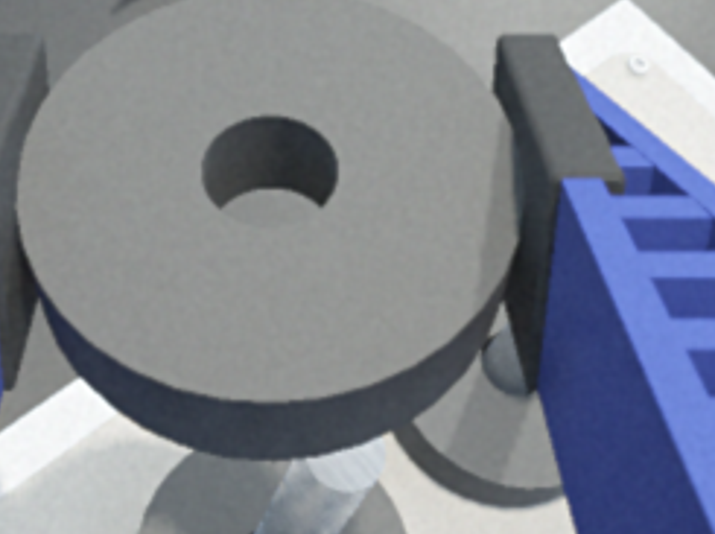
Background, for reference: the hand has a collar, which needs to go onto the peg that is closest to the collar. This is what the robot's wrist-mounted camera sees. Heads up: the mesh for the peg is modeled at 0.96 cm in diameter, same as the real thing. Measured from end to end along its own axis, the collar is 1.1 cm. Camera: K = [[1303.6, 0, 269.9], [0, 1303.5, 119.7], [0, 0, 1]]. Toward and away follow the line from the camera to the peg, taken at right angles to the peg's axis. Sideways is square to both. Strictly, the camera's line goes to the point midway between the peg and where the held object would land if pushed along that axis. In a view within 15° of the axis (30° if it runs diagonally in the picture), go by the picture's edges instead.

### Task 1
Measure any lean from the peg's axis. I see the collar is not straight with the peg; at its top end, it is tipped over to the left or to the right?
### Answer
It is tipped to the left.
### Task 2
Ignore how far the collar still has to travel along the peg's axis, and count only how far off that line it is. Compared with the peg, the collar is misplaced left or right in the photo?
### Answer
Left
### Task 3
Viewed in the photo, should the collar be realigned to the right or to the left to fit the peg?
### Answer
Right
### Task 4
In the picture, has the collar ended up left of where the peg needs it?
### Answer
Yes
